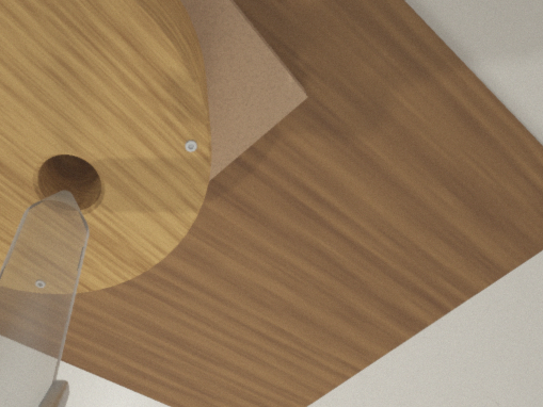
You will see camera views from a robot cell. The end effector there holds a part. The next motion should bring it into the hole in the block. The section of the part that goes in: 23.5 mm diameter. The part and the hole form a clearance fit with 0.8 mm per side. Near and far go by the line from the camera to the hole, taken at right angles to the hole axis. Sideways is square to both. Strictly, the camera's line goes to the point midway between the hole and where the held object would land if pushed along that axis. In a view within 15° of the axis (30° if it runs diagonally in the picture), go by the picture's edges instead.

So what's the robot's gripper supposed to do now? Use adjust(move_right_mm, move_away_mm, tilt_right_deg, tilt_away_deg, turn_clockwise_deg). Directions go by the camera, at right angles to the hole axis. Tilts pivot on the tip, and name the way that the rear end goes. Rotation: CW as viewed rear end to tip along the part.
adjust(0.0, -0.3, 0, 0, 0)
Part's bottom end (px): (65, 197)
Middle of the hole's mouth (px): (69, 185)
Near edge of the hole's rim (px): (77, 158)
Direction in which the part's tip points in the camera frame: [0.00, -0.69, 0.73]
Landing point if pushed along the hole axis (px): (68, 186)
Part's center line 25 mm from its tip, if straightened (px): (53, 235)
